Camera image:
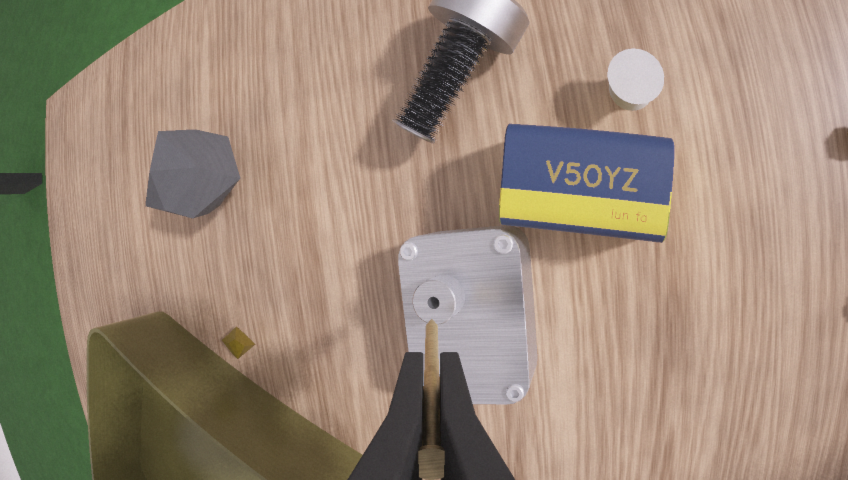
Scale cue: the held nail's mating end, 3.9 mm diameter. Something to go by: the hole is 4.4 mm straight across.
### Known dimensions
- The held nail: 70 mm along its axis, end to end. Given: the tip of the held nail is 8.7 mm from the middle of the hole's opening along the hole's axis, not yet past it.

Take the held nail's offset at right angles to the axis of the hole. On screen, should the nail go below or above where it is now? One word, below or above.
above
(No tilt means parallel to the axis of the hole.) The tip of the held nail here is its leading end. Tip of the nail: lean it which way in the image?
Right
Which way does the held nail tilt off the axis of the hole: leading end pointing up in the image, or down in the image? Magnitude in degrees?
up, 9°
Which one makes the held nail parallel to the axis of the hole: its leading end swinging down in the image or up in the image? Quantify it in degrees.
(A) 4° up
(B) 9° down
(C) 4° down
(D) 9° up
B
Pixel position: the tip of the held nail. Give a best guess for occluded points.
(431, 319)
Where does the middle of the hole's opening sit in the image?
(433, 302)
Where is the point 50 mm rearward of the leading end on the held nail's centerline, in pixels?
(431, 406)
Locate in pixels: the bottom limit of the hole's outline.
(433, 309)
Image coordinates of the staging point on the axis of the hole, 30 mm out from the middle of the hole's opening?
(399, 324)
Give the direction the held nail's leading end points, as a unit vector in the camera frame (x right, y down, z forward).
[0.00, -0.25, 0.97]
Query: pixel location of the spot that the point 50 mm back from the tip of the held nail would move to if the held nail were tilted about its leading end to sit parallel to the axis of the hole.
(361, 371)
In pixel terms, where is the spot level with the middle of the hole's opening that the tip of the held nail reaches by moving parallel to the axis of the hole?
(439, 313)
